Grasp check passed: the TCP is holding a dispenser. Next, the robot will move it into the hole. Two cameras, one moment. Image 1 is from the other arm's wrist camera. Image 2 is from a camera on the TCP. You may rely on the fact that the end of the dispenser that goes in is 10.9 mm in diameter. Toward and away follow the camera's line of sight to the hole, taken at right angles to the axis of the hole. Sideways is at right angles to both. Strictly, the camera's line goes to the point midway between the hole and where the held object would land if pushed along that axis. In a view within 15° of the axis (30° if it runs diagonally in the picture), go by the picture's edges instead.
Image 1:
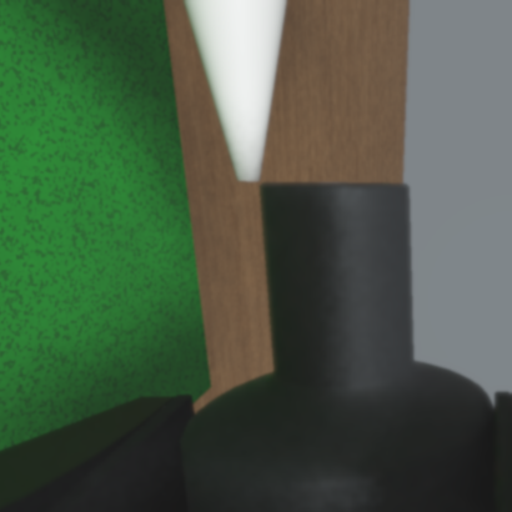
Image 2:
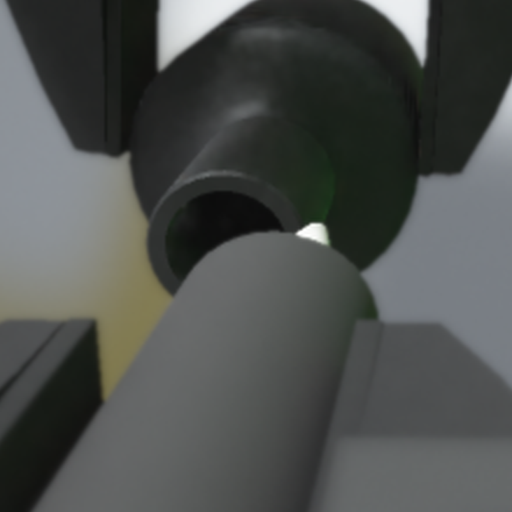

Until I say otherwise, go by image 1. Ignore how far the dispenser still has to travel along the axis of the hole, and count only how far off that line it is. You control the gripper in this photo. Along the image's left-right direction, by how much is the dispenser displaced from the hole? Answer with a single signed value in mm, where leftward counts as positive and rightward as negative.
+9 mm
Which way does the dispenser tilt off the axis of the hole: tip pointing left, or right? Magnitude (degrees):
0 degrees
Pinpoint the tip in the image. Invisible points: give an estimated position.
(248, 180)
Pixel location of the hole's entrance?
(337, 182)
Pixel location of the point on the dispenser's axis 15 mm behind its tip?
(238, 37)
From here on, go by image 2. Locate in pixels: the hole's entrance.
(227, 248)
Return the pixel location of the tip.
(316, 232)
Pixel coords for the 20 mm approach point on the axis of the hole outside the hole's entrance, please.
(176, 334)
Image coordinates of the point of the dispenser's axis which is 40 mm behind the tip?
(231, 441)
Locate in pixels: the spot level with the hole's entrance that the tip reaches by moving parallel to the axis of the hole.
(316, 232)
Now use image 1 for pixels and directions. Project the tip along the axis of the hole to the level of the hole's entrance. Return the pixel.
(248, 182)
